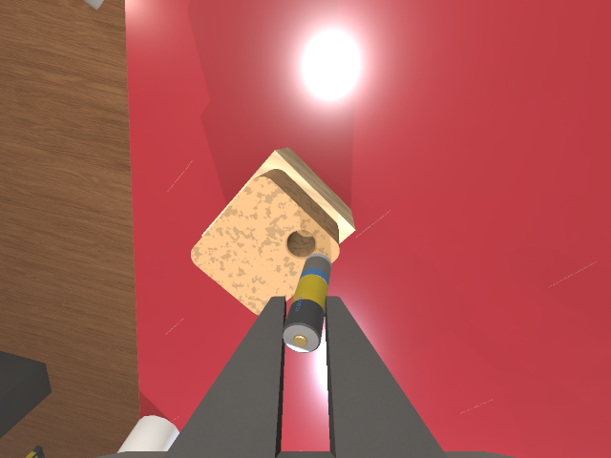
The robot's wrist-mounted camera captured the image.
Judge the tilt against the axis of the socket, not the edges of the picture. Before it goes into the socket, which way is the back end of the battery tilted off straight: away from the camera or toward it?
The back end is tilted 4° away from the camera.
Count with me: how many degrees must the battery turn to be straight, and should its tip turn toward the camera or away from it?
4 degrees, away from the camera.
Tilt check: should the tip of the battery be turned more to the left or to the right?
left
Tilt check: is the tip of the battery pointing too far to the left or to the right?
right
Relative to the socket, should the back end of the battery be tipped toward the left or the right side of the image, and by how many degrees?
Toward the right side, 3 degrees
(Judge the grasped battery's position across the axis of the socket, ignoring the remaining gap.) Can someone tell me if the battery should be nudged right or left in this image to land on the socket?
It should be nudged left.
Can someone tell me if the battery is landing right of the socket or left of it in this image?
It's landing right of it.
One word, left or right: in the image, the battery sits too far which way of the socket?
right
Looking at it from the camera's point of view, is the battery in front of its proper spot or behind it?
behind
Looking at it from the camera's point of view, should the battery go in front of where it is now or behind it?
front
